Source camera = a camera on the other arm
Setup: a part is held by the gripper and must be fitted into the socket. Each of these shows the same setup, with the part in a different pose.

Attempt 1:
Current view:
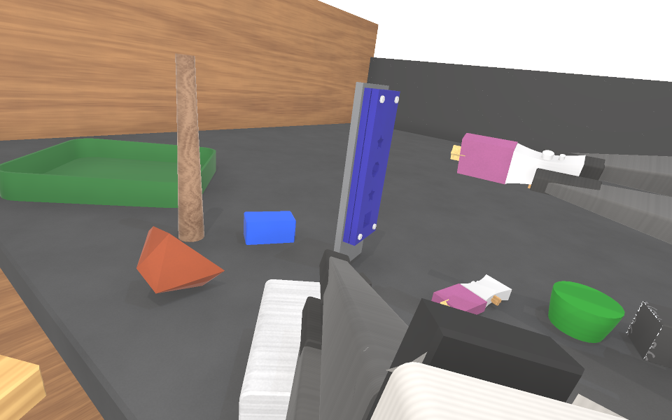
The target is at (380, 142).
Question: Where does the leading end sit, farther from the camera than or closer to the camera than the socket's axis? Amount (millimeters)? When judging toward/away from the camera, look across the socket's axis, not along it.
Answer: 8 mm closer

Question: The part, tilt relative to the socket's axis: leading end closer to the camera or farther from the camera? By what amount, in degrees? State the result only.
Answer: 2 degrees farther

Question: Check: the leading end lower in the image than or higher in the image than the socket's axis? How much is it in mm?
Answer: 4 mm higher

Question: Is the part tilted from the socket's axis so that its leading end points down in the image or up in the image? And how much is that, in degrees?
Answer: 0 degrees

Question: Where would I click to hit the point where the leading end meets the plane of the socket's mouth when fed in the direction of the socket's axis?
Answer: (376, 136)

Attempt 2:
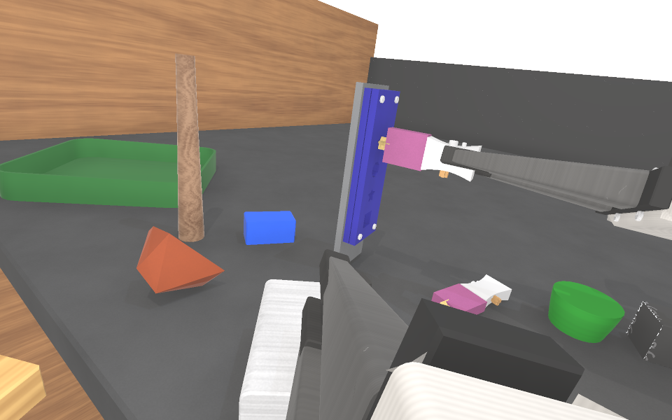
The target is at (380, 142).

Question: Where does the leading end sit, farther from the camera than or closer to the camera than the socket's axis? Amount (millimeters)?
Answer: 0 mm

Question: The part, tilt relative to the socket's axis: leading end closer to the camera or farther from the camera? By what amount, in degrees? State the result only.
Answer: 0 degrees

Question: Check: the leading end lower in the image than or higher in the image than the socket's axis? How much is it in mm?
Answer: 0 mm

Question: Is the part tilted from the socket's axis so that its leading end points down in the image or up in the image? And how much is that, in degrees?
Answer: 0 degrees

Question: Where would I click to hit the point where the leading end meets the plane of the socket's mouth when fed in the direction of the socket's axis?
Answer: (380, 143)

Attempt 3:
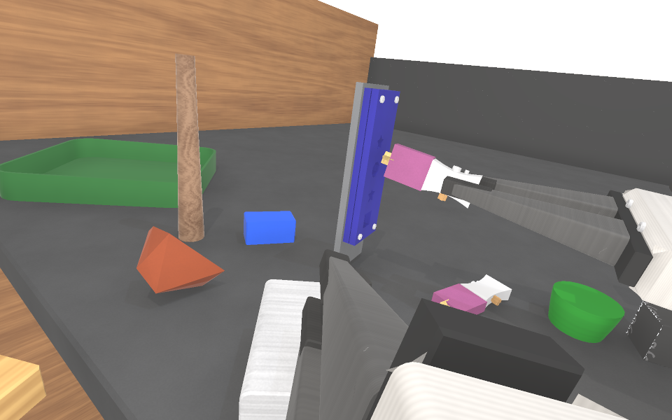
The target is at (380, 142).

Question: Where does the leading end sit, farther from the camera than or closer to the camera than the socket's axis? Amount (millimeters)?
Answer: 2 mm farther

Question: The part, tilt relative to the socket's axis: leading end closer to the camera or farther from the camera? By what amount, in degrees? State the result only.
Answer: 5 degrees closer

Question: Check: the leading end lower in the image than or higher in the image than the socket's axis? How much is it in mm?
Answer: 9 mm lower

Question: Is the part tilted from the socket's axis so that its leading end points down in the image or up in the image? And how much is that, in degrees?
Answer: 7 degrees up

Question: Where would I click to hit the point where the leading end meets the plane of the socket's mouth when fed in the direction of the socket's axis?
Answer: (377, 156)
